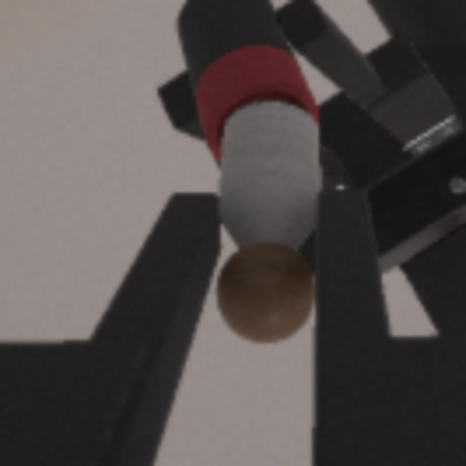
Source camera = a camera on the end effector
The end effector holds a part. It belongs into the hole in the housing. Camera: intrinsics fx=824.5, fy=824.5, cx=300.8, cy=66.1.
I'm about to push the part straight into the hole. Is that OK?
No. Swing the part's back end 17 degrees right and 5 degrees closer to the camera, pivoting on its leading end. Shift the part 1.1 mm left and 1.1 mm farther from the camera. Then guide it straight in.
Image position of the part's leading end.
[271, 131]
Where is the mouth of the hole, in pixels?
[263, 128]
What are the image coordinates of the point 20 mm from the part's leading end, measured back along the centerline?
[268, 231]
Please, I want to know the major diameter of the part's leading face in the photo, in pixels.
89
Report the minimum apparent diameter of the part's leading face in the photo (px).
56
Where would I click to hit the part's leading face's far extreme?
[282, 158]
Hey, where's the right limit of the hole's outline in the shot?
[307, 112]
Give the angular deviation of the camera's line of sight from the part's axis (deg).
50
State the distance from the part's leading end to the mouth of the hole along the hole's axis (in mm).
2.6
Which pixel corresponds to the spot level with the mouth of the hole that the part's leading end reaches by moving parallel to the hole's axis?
[268, 121]
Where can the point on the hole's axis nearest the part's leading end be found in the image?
[267, 138]
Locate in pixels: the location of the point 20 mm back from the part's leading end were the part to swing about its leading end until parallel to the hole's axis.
[302, 216]
